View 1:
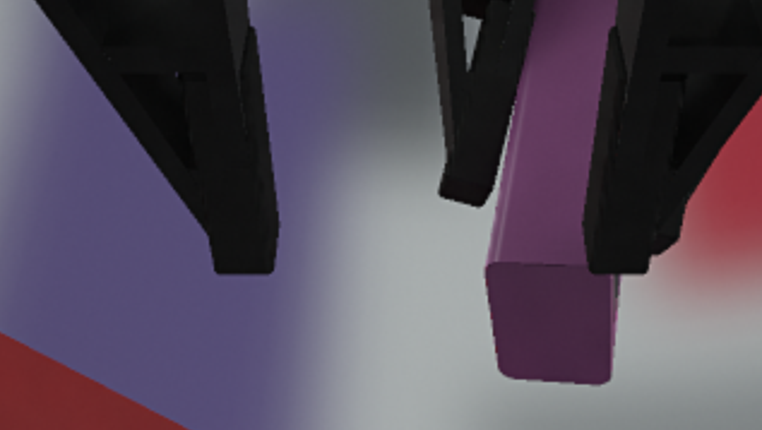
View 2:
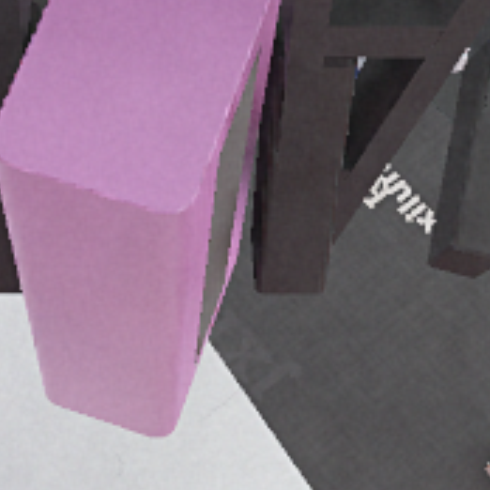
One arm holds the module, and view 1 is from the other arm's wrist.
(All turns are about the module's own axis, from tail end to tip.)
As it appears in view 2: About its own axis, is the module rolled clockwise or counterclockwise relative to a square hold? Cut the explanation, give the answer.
Clockwise
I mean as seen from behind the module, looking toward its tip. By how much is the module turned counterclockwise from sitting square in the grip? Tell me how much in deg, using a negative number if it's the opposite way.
-19.5
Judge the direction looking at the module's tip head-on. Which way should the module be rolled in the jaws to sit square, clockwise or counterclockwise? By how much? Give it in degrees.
Clockwise, 19.5 degrees
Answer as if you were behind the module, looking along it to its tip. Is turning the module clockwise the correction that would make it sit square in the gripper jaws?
No
